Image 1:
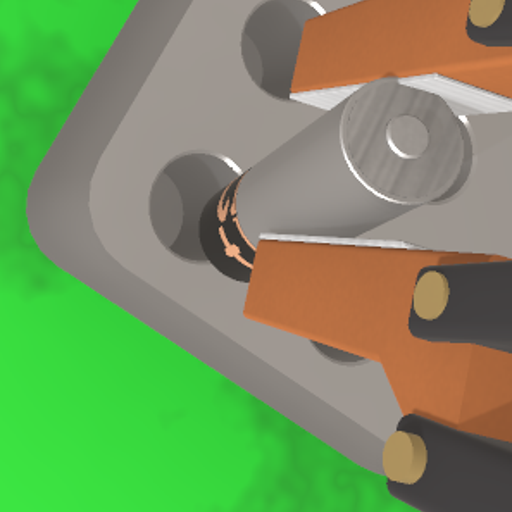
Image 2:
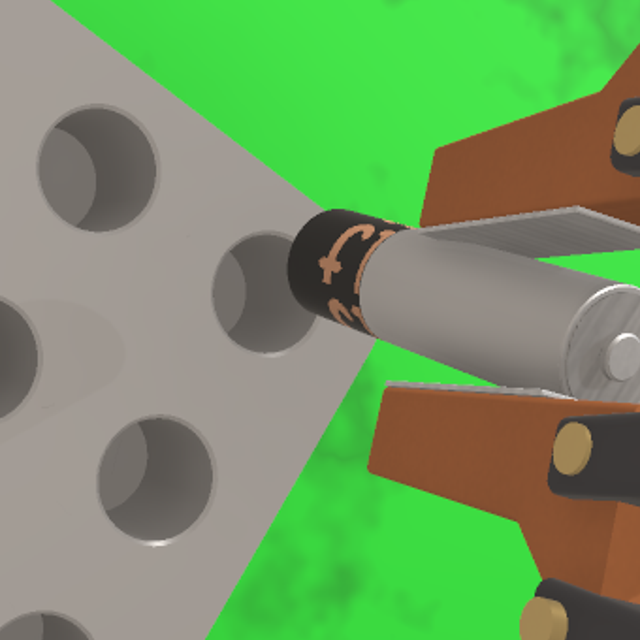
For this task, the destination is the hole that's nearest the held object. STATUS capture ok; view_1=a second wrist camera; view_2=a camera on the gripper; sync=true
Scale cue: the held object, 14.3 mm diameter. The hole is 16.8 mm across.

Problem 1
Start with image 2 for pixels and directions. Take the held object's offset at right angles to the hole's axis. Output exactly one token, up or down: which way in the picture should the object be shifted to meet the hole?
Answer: down
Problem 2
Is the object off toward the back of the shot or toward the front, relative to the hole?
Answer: Toward the back
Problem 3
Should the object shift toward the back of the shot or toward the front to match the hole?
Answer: Toward the front
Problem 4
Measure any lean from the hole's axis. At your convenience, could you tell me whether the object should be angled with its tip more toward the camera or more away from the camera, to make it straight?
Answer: Away
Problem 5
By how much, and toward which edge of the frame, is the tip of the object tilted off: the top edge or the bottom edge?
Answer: 11° toward the top edge
